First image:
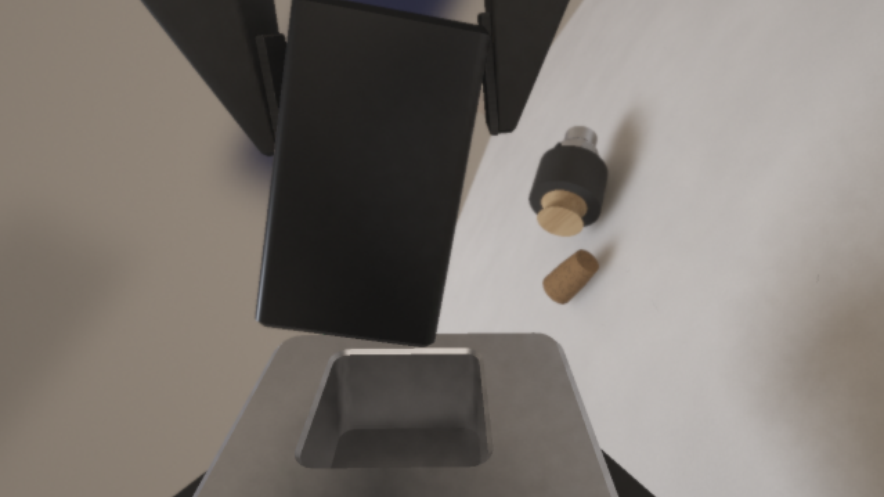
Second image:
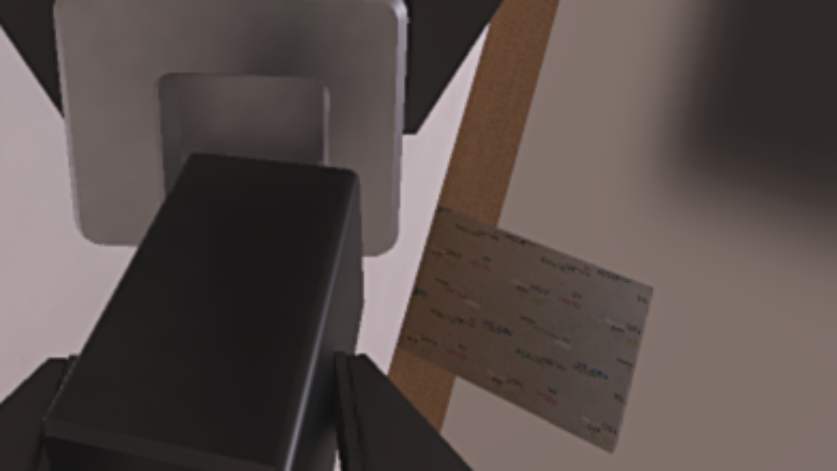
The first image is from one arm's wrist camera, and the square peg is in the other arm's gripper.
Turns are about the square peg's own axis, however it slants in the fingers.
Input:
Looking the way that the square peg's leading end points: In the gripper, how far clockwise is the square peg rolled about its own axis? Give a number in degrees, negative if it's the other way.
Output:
-4
